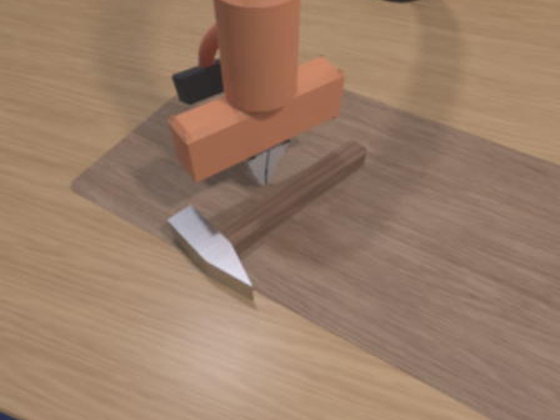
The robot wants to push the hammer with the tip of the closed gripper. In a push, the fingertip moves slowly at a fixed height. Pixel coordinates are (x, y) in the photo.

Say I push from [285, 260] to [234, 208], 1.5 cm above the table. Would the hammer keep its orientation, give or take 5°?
No
